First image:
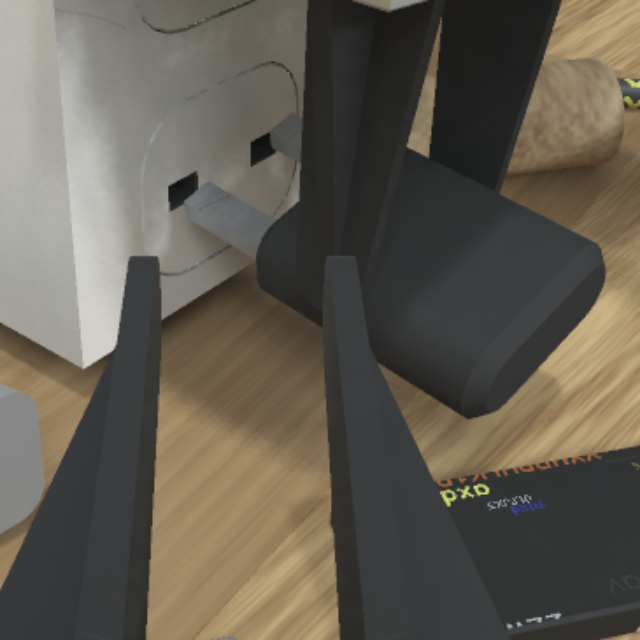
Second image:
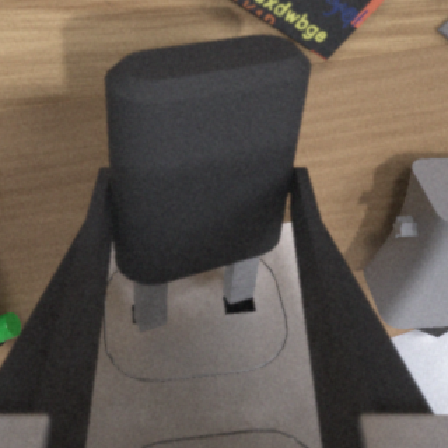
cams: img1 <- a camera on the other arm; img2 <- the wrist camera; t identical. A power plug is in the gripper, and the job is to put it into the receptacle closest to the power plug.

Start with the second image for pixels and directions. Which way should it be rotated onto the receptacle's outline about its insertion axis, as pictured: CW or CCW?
CW
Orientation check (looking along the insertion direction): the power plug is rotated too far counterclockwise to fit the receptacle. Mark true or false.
True
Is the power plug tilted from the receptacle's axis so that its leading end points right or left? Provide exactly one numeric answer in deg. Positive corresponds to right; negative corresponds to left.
-2
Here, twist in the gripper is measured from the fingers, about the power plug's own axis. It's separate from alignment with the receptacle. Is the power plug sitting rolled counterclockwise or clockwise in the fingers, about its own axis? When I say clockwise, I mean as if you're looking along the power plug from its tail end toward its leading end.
Counterclockwise
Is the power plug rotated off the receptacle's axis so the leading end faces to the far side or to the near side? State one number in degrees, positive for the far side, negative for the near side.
-6
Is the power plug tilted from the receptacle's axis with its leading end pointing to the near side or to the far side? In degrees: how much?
6° to the near side
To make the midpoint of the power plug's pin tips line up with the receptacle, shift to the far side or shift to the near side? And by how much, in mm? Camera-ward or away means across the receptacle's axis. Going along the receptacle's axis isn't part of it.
2 mm to the far side
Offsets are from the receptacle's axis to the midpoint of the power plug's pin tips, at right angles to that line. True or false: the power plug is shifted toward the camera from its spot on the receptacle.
True
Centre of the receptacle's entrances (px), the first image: (224, 168)
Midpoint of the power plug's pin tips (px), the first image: (238, 162)
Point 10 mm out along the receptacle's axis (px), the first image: (267, 185)
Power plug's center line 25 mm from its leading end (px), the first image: (346, 223)
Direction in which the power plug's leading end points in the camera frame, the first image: [-0.72, -0.43, 0.54]
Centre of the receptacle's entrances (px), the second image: (194, 308)
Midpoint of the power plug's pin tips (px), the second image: (195, 308)
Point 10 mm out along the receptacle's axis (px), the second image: (194, 283)
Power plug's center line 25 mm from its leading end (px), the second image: (200, 230)
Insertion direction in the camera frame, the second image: [-0.01, 0.74, 0.67]
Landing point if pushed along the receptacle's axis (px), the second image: (195, 316)
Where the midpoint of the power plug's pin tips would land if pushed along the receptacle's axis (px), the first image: (224, 157)
